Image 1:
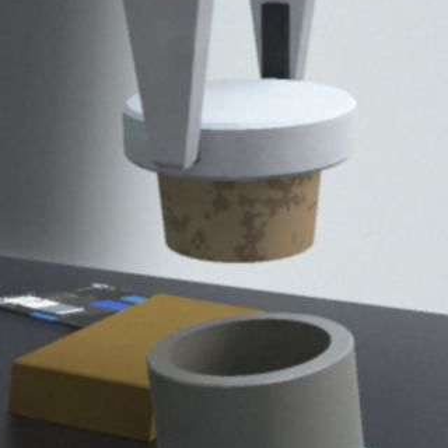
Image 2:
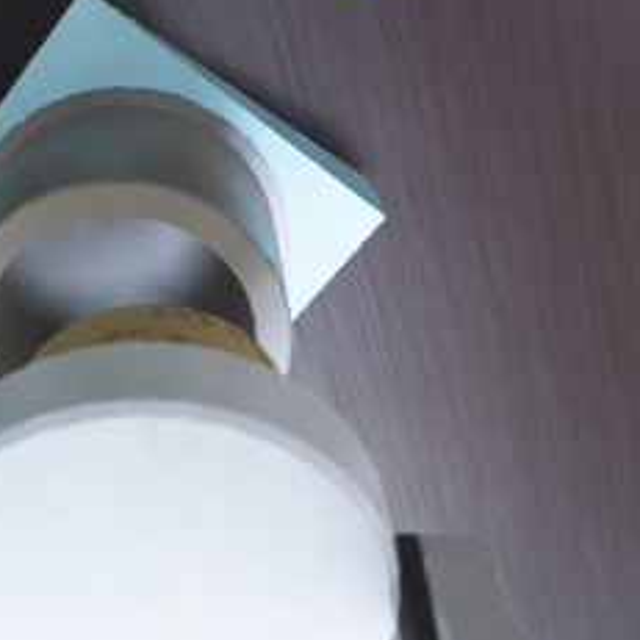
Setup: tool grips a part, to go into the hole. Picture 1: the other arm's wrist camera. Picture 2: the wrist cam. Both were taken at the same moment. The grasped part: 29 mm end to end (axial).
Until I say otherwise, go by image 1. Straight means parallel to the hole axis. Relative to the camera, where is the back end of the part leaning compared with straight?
Toward the camera

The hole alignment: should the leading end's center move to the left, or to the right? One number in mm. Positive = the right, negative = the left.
-0.6

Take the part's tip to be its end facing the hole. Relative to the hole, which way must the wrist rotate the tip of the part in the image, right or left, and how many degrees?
Right, 6 degrees

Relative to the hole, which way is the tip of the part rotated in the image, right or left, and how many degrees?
Left, 6 degrees

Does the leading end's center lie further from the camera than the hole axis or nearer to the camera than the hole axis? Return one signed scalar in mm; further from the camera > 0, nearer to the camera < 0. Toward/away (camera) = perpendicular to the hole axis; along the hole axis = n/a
4.4

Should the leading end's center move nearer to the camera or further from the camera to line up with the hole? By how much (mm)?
nearer, 4.4 mm
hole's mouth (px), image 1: (248, 345)
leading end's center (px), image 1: (239, 239)
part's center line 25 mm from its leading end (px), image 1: (237, 119)
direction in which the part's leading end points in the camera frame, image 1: [0.04, 0.96, 0.27]
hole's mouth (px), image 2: (118, 346)
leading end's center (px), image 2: (152, 424)
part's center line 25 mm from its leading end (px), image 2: (147, 582)
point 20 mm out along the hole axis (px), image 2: (113, 428)
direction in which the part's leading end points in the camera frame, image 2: [0.03, -0.60, 0.80]
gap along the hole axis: 21.2 mm
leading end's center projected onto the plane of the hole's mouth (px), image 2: (154, 337)
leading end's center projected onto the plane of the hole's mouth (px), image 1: (250, 338)

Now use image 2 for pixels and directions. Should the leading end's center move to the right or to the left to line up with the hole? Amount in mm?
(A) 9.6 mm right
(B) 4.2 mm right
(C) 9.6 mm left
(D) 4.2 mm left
D

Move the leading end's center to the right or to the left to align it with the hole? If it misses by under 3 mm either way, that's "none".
left

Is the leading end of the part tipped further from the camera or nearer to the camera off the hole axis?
nearer
